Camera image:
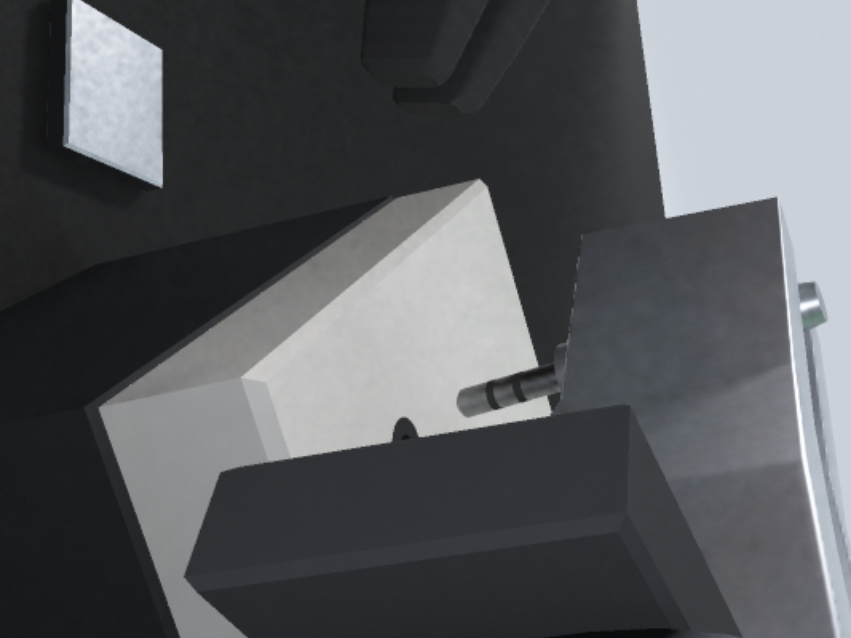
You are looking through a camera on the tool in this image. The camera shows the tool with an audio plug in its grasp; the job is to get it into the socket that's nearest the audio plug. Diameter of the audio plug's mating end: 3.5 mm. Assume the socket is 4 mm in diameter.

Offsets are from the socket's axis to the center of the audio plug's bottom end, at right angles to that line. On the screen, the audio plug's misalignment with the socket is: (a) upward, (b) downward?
(a) upward
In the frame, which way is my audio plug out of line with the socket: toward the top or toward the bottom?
top
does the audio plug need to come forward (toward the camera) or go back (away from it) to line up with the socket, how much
forward, 3.3 mm
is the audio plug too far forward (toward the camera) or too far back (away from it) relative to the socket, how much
too far back, 3.3 mm
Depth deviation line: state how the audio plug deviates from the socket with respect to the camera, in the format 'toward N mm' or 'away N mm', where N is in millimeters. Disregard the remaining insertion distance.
away 3.3 mm
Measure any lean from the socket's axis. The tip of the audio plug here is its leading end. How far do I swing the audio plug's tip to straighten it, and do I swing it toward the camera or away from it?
5°, toward the camera
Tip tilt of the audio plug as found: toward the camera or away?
As found, the tip is tilted 5° away from the camera.
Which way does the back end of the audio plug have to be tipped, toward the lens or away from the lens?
Away from the lens
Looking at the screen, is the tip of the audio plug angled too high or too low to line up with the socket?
Too low
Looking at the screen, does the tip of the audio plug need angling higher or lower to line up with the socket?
Higher
